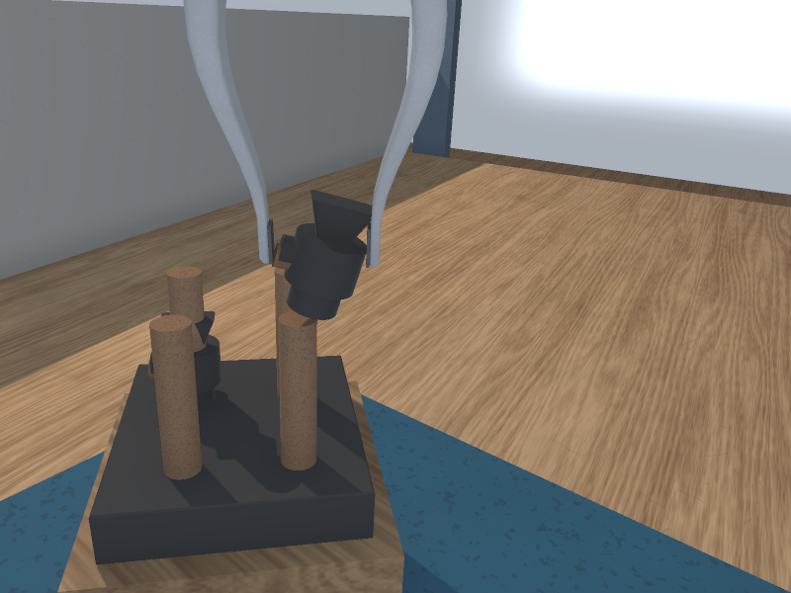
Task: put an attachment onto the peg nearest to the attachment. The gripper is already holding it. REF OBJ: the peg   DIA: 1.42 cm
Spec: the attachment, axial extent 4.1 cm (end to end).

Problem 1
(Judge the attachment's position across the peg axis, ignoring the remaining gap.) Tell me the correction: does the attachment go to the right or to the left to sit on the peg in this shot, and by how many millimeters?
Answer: To the left, 5 millimeters
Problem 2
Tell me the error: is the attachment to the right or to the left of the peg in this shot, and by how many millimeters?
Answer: To the right, 5 millimeters
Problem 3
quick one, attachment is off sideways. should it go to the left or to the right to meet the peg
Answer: to the left
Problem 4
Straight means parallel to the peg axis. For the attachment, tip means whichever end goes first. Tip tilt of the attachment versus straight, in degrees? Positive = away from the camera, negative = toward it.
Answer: +2°
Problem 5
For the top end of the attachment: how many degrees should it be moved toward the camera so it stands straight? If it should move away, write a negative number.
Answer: -2°
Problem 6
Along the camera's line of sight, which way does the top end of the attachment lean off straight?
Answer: Toward the camera
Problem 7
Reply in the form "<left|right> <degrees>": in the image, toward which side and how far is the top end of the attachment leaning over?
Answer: right 15
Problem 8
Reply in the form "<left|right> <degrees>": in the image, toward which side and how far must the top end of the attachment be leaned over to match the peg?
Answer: left 15
